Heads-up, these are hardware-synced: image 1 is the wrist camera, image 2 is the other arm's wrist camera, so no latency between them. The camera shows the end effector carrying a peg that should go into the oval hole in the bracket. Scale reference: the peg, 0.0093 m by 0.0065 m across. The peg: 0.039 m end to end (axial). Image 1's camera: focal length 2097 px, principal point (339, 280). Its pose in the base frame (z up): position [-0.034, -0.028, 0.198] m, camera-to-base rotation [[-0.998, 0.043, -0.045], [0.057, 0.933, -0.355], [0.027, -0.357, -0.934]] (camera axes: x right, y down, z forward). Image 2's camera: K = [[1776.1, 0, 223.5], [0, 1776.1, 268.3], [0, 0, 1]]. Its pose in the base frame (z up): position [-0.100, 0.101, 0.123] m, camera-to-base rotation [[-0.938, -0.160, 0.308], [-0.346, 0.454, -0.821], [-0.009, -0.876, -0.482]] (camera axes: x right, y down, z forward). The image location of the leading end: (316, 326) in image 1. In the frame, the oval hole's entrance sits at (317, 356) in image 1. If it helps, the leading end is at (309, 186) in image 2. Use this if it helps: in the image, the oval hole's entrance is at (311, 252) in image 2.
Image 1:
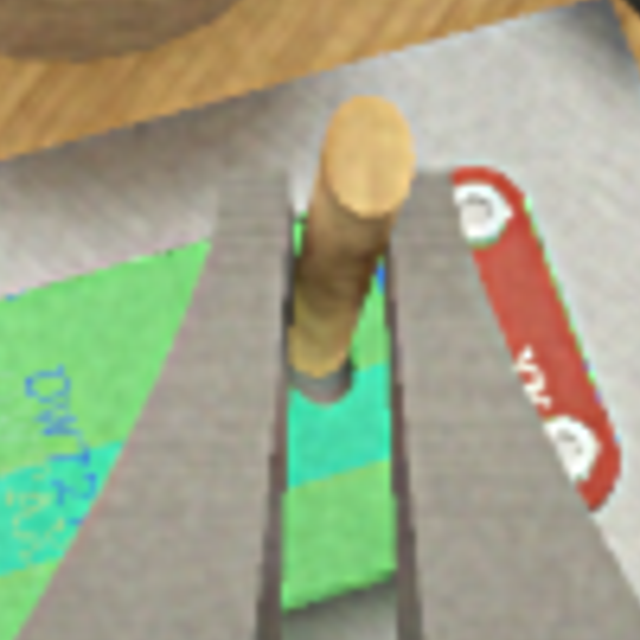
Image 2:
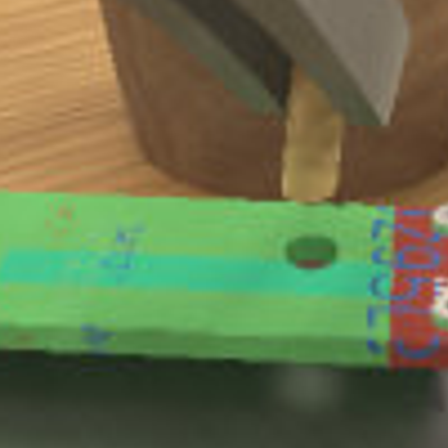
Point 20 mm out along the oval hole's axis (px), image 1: (321, 279)
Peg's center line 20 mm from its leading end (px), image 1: (340, 247)
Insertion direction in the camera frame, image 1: [-0.03, 0.36, 0.93]
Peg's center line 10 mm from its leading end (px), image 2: (316, 115)
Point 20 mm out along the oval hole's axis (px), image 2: (314, 108)
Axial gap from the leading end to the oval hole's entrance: 9 mm
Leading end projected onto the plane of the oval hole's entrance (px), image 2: (308, 252)
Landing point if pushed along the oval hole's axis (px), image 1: (314, 360)

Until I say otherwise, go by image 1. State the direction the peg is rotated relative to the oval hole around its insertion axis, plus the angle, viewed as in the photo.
clockwise, 18°

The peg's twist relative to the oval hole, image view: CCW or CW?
CW

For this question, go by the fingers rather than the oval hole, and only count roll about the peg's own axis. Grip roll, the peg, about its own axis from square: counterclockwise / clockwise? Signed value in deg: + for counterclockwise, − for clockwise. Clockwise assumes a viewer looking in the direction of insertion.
0

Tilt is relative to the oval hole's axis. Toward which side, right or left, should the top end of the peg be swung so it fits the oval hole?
left

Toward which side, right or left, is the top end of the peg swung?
right
